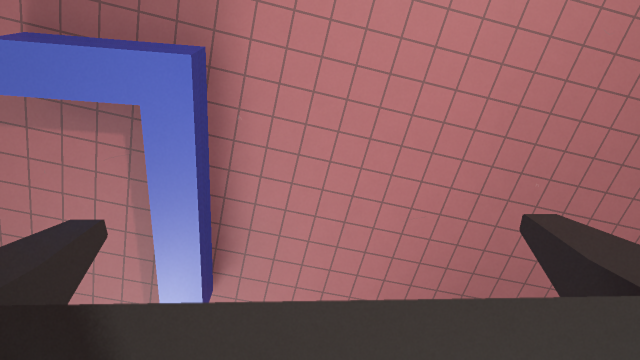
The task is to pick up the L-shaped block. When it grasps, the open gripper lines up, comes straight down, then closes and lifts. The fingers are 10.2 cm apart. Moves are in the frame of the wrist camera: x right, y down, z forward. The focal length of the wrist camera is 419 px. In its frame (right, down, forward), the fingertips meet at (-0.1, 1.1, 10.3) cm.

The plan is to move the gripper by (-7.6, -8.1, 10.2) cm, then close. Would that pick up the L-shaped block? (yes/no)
no

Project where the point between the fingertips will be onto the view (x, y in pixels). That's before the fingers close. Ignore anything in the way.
(160, 37)

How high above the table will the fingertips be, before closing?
1.6 cm

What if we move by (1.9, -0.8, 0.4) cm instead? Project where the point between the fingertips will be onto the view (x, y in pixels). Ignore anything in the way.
(389, 192)

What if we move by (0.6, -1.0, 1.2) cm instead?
(337, 184)

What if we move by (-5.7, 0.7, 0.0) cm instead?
(81, 253)

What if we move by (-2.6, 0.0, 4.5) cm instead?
(242, 210)
